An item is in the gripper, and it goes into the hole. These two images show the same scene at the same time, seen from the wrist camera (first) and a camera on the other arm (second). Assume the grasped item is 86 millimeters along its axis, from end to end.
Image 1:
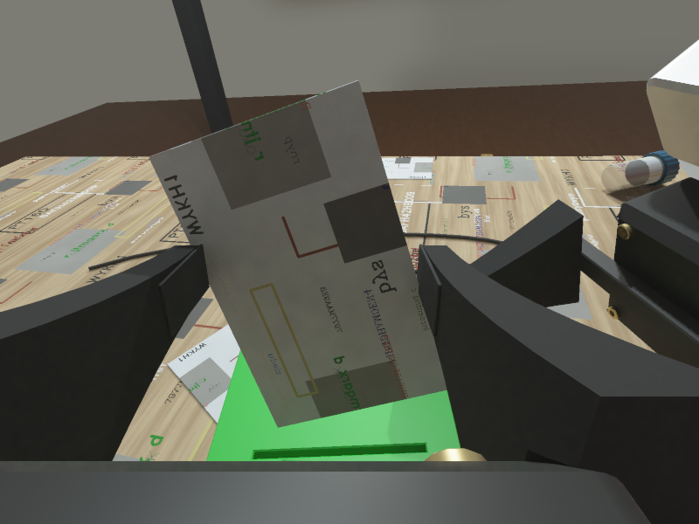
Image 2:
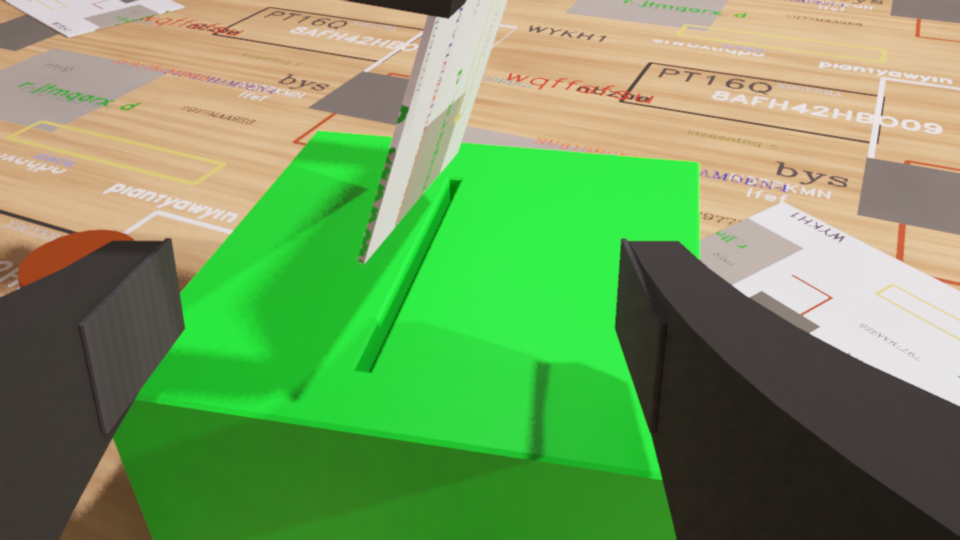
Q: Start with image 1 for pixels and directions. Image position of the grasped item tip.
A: (360, 408)
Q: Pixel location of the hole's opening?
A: (338, 451)
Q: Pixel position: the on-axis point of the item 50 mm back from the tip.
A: (302, 258)
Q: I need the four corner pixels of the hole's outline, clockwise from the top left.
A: (253, 451), (425, 443), (426, 451), (252, 458)
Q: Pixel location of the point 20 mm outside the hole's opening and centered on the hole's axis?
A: (331, 415)
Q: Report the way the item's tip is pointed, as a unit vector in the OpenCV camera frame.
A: [0.31, 0.90, 0.30]
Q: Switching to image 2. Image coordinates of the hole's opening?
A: (416, 258)
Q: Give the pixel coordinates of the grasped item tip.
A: (417, 196)
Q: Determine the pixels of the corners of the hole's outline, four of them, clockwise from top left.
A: (449, 177), (461, 178), (370, 370), (353, 368)
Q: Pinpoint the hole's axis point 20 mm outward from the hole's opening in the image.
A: (408, 149)
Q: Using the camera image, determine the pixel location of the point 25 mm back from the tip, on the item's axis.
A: (469, 27)
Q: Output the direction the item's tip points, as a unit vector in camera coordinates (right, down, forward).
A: [-0.31, 0.86, 0.41]
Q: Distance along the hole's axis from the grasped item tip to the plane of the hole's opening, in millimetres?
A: 17 mm
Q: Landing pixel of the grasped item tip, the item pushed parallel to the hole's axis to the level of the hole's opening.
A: (423, 290)
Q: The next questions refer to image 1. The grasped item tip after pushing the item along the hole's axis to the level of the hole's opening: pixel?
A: (364, 439)
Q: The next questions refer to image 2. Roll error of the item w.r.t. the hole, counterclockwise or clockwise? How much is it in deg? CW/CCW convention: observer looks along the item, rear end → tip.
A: 0°
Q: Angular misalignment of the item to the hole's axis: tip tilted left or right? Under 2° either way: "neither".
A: Left
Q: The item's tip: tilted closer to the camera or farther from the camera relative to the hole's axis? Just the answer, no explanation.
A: Closer
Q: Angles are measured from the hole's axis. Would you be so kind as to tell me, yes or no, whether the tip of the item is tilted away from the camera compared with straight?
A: No
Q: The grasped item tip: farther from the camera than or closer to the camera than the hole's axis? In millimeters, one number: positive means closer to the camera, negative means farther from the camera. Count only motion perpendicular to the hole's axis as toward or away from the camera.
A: 9
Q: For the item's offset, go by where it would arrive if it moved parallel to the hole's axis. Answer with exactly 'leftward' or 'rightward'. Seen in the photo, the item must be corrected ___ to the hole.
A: leftward
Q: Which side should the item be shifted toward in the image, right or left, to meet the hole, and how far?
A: Left, 1 mm
